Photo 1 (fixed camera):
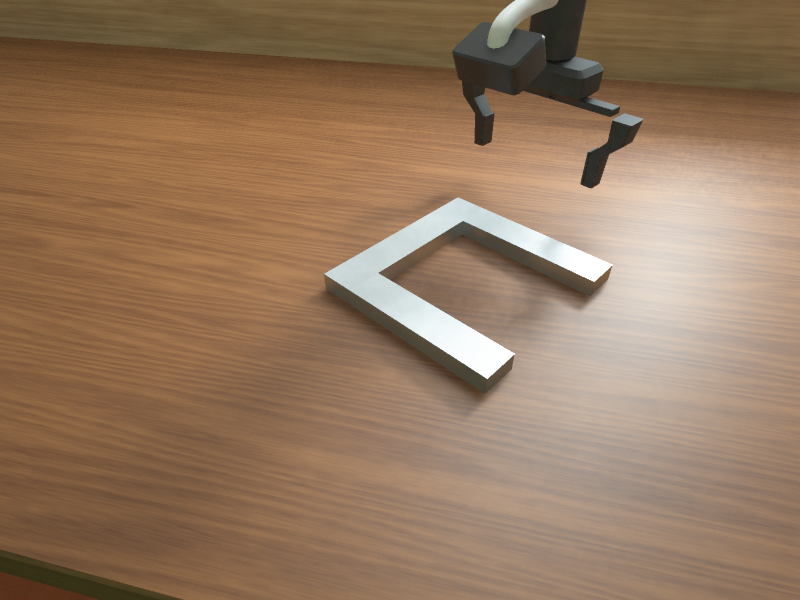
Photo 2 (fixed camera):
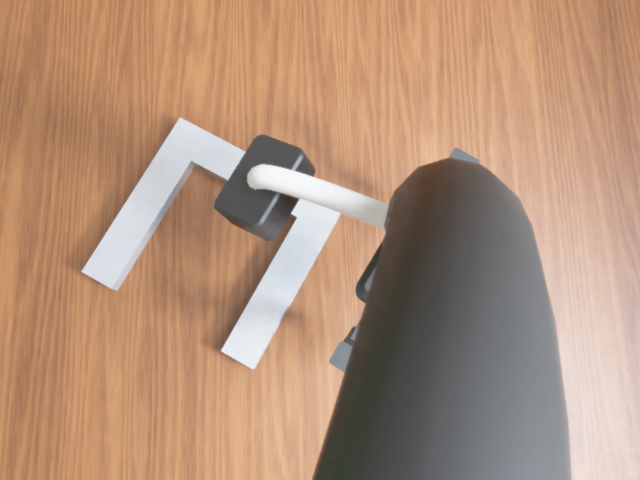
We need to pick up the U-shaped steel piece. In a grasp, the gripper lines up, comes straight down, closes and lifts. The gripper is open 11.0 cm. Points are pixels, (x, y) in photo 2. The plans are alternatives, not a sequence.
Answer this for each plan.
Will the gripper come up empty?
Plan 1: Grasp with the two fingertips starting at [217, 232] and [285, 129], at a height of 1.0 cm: Yes.
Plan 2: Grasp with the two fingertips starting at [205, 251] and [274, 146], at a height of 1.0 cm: Yes.
